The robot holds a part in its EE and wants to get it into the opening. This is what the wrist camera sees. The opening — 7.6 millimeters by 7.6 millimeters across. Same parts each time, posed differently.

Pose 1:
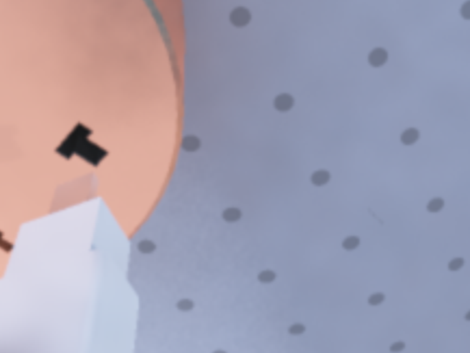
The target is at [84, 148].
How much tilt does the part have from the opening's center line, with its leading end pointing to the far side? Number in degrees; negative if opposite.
1
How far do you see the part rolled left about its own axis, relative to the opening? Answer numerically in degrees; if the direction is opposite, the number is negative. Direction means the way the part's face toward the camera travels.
-27
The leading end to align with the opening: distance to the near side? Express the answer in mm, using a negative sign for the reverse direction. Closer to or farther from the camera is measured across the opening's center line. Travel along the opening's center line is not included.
-2.8

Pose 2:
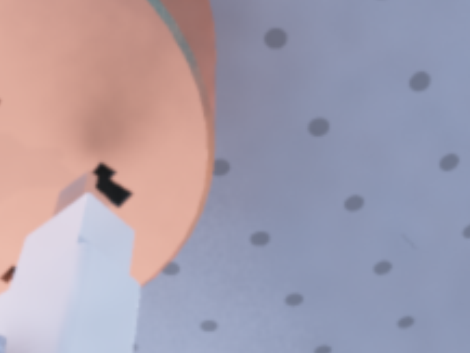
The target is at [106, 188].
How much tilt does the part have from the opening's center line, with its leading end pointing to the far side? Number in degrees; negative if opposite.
3
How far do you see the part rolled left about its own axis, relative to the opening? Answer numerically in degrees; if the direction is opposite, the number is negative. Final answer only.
-10
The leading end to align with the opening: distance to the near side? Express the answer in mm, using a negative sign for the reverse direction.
-3.6

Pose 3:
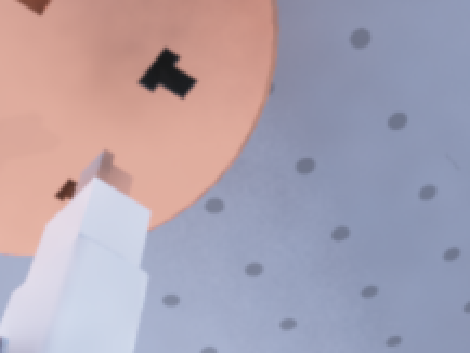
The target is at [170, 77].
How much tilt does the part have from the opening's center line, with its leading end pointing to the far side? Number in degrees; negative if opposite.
-7
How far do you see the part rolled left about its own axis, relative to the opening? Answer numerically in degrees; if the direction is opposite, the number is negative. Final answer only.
-1
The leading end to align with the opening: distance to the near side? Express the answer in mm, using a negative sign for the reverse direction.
10.2

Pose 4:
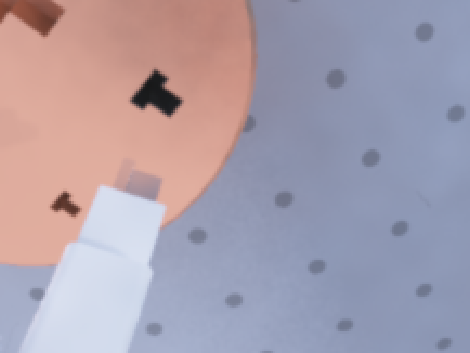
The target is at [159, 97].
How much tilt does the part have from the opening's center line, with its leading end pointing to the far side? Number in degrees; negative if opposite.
-14
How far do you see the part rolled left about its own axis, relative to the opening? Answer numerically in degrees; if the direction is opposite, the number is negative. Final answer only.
22
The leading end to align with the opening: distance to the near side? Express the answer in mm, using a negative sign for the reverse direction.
3.6

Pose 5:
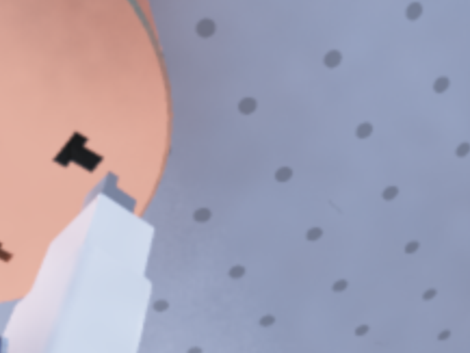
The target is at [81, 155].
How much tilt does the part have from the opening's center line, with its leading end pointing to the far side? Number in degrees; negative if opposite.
-3
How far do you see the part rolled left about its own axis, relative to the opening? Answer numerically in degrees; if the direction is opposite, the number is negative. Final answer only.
0
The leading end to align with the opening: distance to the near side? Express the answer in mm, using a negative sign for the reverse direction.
-7.6

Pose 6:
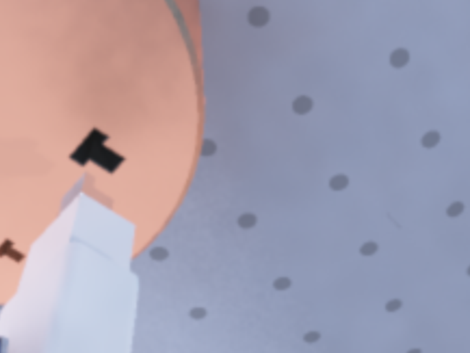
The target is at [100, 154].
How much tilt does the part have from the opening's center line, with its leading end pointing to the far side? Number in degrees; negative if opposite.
0
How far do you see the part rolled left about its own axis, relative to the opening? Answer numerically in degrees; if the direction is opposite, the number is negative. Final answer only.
0
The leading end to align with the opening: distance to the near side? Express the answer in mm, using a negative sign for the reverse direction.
0.0

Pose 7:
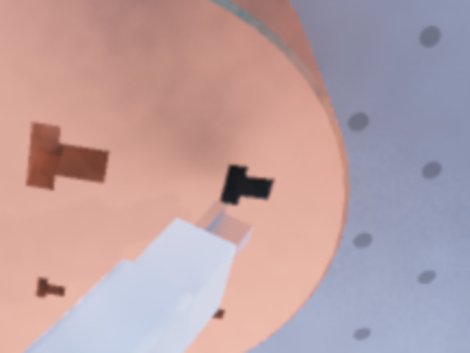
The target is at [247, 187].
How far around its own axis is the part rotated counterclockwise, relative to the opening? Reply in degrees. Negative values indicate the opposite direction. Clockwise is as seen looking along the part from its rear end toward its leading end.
1

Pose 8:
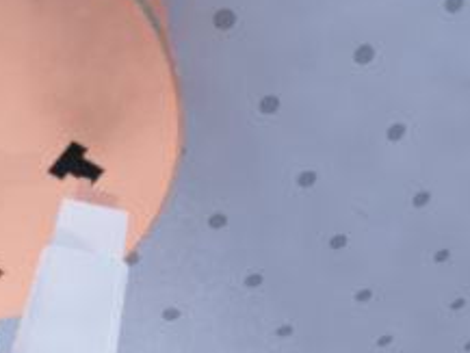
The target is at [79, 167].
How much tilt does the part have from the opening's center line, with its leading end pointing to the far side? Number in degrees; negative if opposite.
0
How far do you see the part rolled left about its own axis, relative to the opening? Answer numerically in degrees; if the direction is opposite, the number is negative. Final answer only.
23
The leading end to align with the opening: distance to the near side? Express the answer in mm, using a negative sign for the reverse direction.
-0.7
